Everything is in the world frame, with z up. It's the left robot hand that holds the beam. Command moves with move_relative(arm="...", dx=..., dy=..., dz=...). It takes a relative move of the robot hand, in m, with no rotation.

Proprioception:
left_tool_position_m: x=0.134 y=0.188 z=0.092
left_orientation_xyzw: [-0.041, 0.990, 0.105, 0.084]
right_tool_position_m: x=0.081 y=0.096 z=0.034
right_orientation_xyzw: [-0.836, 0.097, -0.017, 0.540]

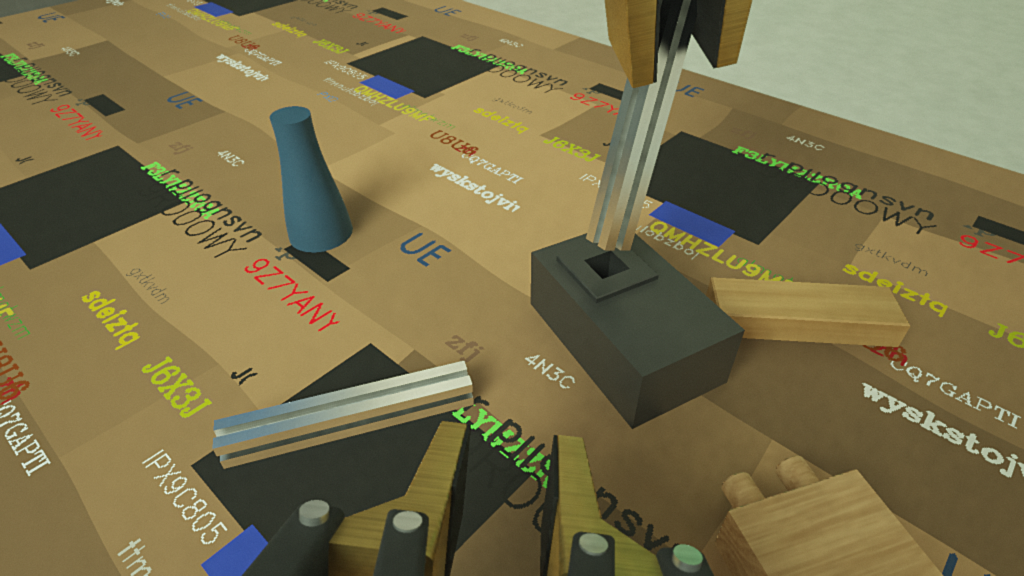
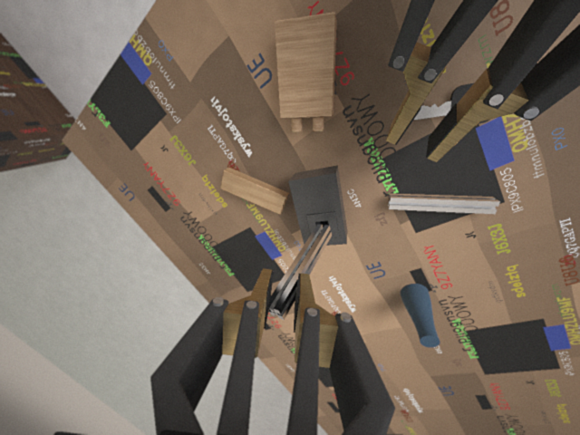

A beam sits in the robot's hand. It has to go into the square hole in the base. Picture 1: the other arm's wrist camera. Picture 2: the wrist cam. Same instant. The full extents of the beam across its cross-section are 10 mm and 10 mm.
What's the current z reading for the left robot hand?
0.092 m
